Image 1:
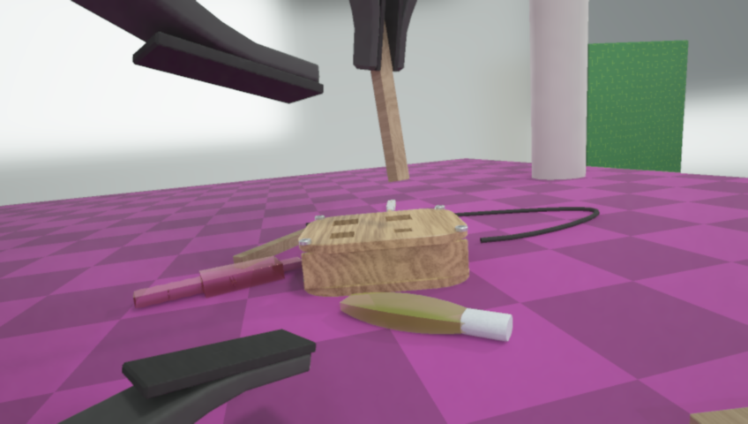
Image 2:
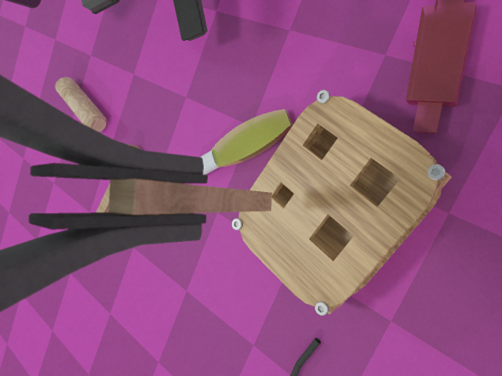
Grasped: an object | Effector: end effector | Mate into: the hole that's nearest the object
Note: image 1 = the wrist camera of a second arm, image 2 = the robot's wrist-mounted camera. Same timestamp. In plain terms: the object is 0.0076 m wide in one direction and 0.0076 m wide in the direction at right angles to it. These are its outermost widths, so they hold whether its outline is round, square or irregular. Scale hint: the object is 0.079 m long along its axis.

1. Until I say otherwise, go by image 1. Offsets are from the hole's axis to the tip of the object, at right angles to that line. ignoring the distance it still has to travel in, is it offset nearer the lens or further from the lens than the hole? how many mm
further from the lens, 4.9 mm
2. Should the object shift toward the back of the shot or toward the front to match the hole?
Toward the front
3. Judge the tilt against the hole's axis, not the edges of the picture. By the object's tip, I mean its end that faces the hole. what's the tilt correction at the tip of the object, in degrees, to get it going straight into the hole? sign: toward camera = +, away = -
-5°
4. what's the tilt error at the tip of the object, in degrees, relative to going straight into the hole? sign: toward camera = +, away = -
+5°
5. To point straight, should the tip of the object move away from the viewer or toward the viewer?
away
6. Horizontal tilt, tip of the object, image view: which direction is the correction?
Left
